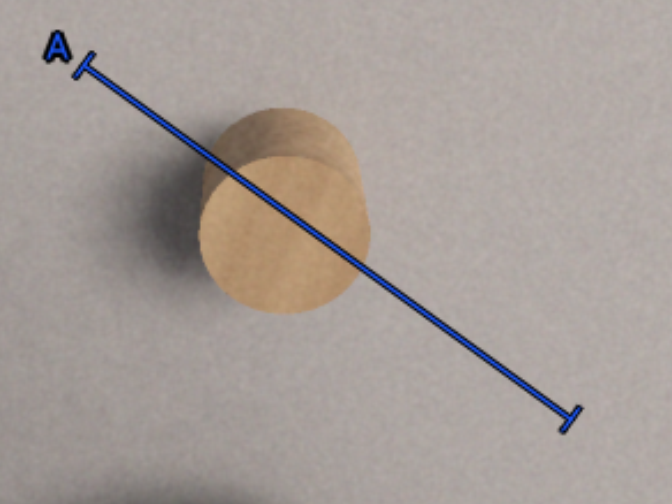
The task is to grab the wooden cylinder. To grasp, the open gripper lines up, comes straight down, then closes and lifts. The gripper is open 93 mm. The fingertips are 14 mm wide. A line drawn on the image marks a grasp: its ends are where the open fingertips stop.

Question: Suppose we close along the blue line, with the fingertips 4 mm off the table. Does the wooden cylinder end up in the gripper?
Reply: Yes.
